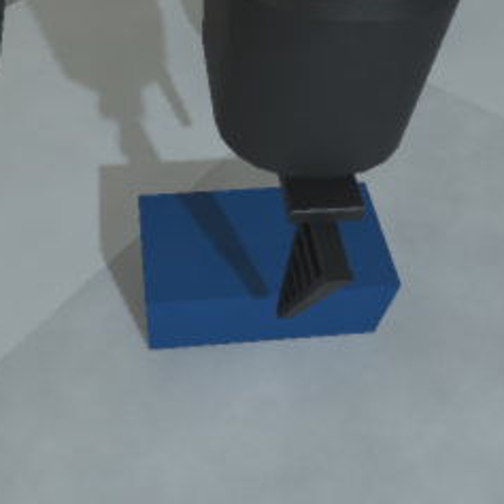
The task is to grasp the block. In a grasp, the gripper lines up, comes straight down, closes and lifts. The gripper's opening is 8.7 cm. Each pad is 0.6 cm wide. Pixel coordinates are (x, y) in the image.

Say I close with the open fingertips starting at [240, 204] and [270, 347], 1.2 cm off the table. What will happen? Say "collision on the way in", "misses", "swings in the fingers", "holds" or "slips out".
holds
